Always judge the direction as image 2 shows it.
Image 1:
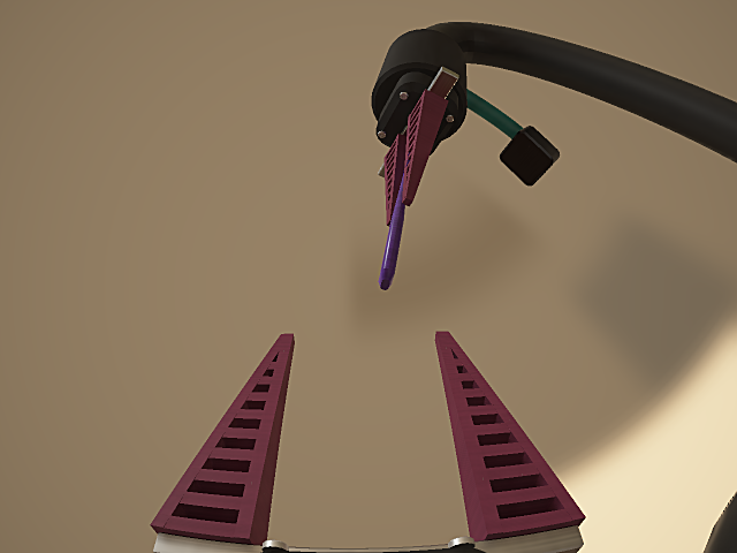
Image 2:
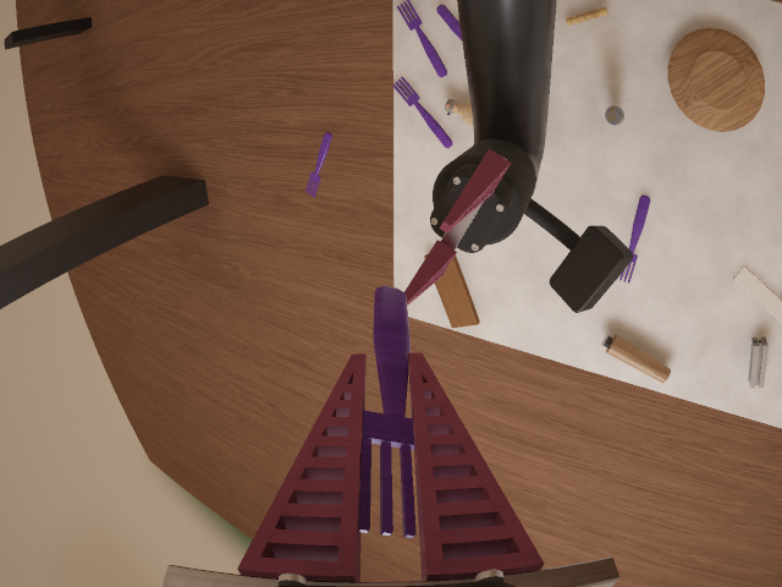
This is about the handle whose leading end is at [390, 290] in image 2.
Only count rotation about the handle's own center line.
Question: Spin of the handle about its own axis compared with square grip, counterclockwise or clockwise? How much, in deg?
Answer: Clockwise, 15 deg

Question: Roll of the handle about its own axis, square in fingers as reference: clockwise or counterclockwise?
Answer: Clockwise
